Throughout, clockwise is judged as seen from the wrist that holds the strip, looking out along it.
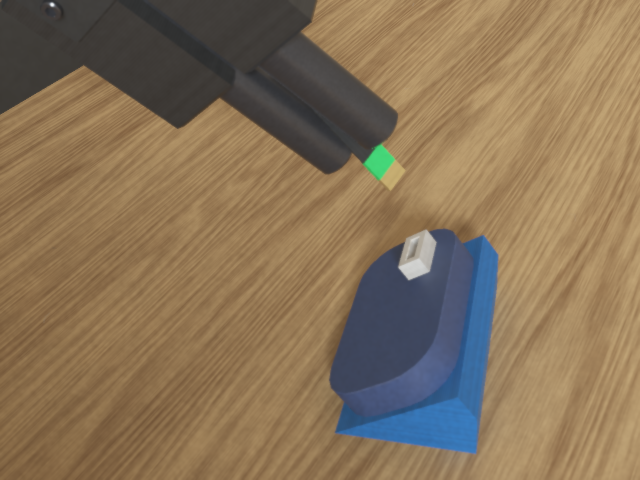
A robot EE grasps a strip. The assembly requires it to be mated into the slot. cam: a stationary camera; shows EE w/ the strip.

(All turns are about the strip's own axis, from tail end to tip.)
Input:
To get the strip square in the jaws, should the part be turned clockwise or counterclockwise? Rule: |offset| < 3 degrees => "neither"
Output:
counterclockwise
